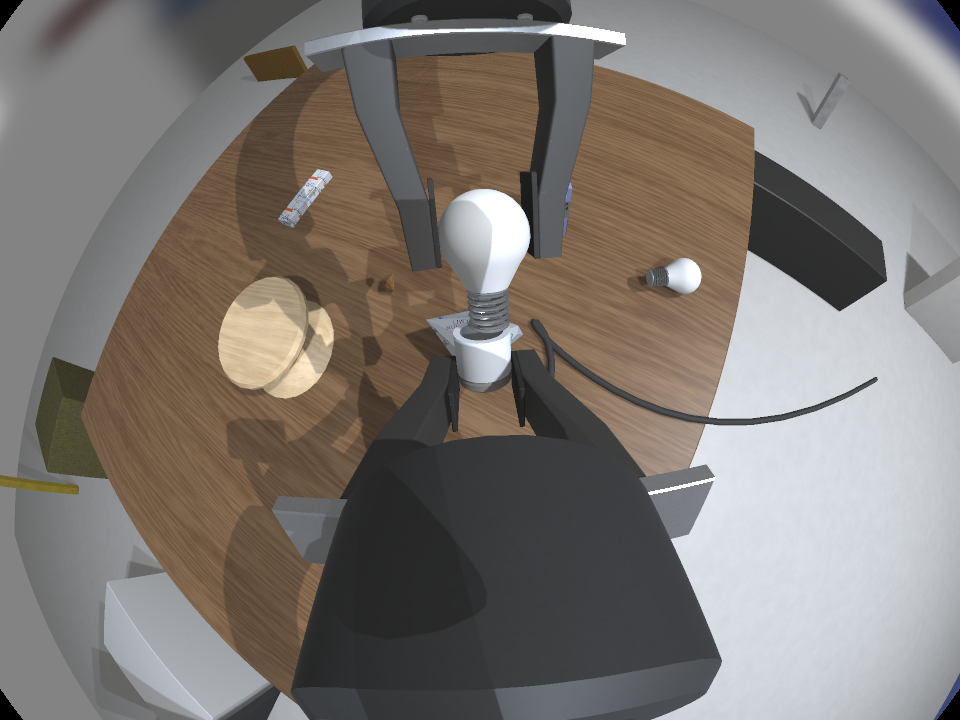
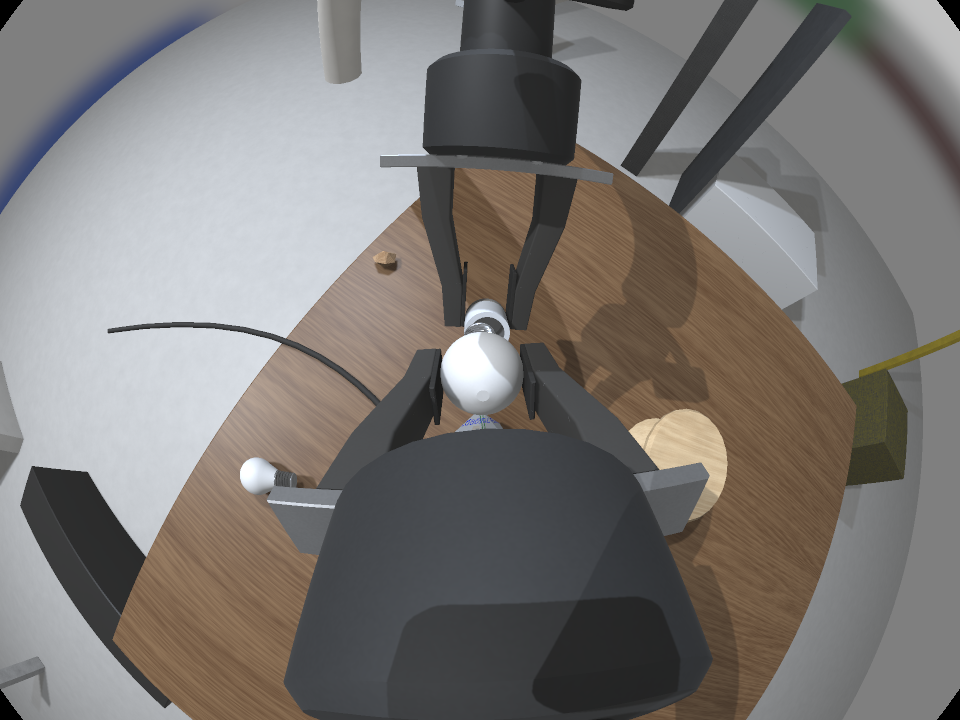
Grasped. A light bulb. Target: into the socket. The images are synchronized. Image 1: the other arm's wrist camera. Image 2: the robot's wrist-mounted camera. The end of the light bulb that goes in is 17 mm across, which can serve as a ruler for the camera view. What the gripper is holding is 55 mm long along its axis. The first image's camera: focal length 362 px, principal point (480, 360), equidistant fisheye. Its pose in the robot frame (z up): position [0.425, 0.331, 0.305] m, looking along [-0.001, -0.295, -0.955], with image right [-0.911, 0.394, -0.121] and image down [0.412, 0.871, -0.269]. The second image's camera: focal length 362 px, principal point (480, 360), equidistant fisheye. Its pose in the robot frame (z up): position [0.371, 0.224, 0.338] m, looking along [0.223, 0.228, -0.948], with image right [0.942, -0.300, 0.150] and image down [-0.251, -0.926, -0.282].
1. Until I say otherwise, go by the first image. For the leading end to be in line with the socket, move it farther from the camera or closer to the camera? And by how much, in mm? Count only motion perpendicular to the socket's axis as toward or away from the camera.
Closer, 1.7 mm
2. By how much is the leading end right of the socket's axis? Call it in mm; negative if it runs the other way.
3.5
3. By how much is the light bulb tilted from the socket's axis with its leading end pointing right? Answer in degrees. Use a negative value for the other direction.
0
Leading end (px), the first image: (489, 325)
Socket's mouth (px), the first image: (481, 330)
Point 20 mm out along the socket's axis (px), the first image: (478, 283)
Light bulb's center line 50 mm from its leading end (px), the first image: (481, 202)
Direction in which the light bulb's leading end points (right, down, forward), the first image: [0.07, 0.86, 0.50]
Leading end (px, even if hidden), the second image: (479, 337)
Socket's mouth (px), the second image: (487, 333)
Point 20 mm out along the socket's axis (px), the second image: (488, 350)
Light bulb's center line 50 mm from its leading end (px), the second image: (482, 389)
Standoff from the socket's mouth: 1.3 mm
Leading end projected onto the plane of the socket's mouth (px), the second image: (479, 336)
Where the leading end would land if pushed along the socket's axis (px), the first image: (490, 328)
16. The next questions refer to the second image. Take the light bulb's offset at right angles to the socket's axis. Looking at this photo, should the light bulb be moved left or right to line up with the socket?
It should be moved right.
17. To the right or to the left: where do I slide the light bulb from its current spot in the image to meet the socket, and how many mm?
To the right, 3.8 mm
